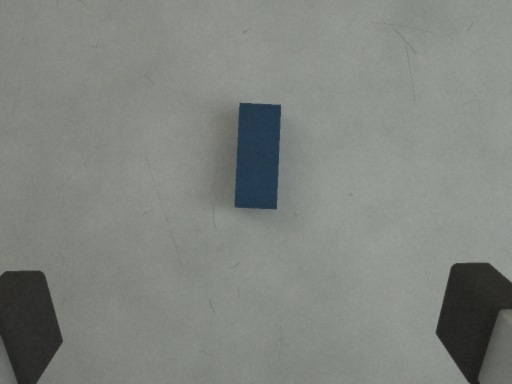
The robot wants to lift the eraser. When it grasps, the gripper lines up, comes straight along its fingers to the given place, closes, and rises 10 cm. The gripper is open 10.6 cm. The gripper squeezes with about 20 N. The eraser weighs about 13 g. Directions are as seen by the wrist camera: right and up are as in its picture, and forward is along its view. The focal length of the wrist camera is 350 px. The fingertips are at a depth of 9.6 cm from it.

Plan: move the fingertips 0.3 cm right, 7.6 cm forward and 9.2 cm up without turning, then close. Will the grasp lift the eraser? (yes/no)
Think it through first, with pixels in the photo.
Open fingertips: [151, 68] and [367, 67]
Their height above the table: 2.9 cm
Way in: clear.
Between the pads: nothing. They close 3.0 cm to the side of it.
Answer: no

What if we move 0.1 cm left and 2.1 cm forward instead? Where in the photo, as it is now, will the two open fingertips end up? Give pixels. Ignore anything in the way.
[87, 286] and [404, 280]

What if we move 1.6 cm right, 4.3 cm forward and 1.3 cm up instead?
[157, 239] and [423, 235]
